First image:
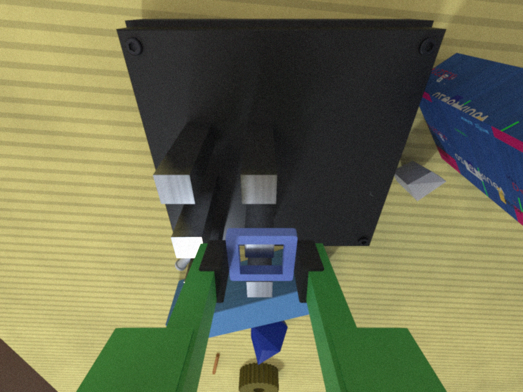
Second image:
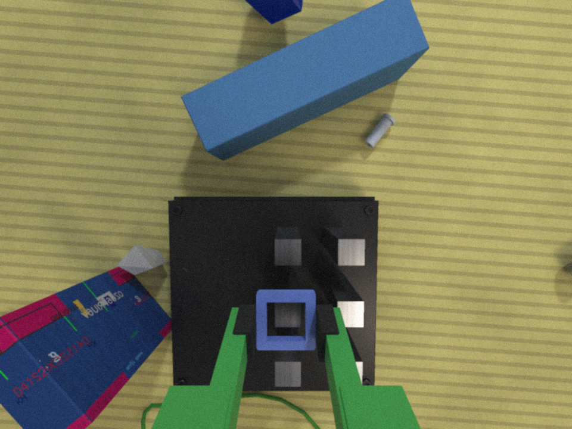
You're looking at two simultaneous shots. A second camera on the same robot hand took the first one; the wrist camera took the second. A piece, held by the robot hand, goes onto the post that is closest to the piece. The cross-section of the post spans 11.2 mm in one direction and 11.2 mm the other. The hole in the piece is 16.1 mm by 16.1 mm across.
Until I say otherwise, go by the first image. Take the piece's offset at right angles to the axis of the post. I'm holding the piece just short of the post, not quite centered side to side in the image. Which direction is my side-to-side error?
Rightward.
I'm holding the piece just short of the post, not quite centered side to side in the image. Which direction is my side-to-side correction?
Leftward.
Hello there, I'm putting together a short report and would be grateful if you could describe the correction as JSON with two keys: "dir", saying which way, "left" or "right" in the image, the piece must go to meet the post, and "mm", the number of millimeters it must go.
{"dir": "left", "mm": 0.8}
